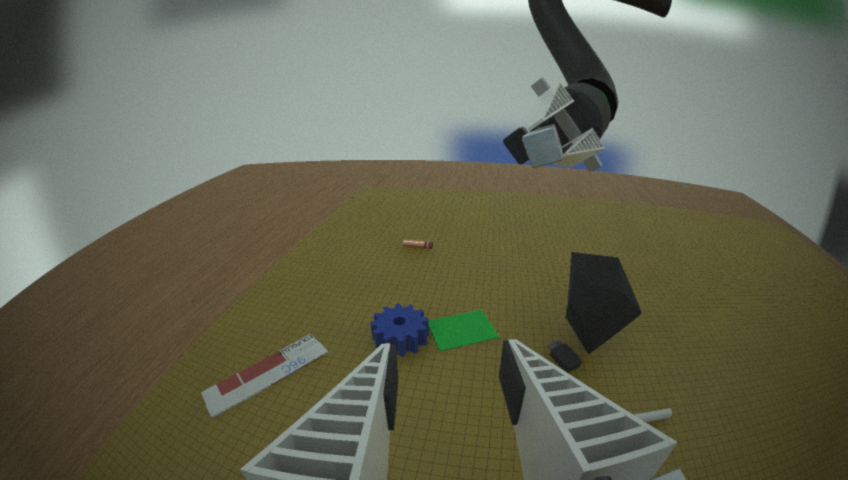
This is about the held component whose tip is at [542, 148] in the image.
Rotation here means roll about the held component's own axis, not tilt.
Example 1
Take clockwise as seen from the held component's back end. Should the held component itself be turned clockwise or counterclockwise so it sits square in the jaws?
Clockwise
